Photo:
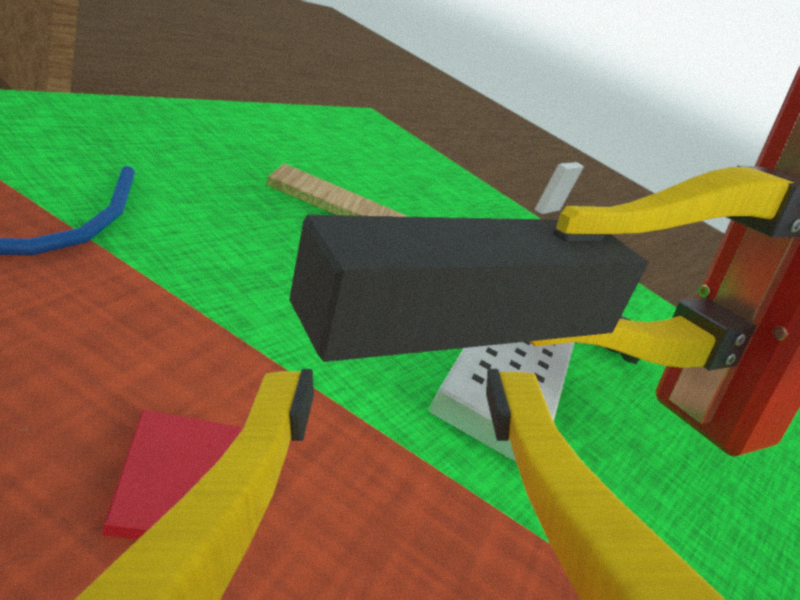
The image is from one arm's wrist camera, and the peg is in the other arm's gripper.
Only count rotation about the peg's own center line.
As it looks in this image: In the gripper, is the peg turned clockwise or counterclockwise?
clockwise

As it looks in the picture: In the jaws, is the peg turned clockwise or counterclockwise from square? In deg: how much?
clockwise, 7°
